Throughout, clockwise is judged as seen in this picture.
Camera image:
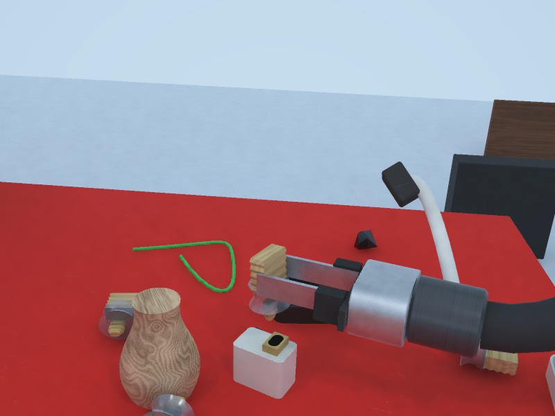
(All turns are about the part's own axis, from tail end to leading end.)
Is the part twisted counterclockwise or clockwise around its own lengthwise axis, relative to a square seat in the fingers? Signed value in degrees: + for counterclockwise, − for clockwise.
-11
